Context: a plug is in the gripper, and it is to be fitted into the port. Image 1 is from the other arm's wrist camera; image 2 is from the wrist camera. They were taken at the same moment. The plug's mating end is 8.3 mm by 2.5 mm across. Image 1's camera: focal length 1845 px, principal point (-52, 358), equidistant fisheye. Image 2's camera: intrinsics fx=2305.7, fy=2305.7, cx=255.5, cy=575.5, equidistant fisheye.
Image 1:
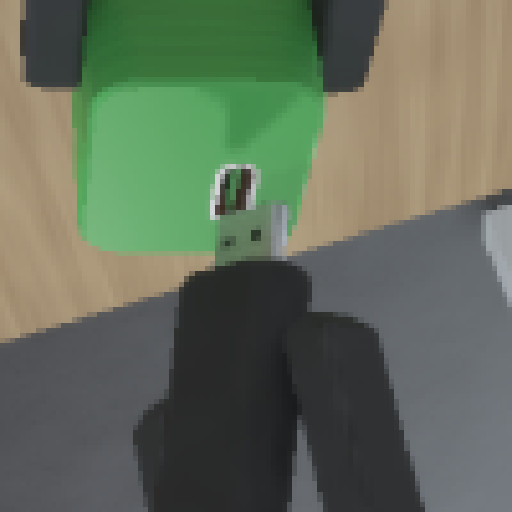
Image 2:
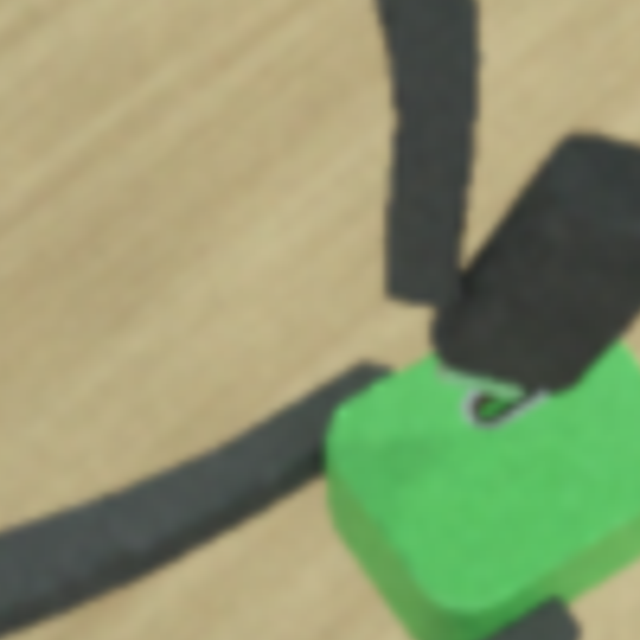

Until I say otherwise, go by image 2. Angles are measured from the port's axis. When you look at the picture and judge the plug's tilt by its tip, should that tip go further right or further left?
The tip should go further right.
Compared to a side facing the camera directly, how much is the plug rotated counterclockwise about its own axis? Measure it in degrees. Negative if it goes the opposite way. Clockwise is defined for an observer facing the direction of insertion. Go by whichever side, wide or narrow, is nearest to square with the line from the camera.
30
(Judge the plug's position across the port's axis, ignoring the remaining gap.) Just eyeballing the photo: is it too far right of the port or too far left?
It's too far left.
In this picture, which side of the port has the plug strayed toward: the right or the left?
It has strayed toward the left.
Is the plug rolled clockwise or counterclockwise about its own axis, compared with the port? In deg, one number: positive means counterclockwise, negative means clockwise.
-41
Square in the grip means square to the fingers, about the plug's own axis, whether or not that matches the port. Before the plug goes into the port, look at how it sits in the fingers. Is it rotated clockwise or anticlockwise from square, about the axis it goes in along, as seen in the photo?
It's rotated clockwise from square.
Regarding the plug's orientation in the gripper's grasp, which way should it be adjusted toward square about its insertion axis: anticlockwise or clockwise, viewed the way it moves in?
Anticlockwise
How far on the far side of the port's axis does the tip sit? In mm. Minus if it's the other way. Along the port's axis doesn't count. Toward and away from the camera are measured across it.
-1.5
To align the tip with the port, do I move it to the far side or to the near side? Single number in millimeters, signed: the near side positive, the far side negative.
-1.5
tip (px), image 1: (253, 211)
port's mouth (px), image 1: (234, 193)
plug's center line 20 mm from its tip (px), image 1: (231, 408)
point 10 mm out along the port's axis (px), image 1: (242, 277)
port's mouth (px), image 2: (514, 391)
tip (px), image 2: (478, 378)
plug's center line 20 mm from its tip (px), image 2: (560, 280)
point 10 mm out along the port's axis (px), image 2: (523, 341)
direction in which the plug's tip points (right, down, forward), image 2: [-0.23, 0.31, 0.92]
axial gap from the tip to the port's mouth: 4.6 mm
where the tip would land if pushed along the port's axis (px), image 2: (475, 400)
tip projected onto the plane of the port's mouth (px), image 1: (249, 173)
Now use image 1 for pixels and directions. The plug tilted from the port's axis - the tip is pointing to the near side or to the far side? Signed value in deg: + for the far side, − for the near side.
-10
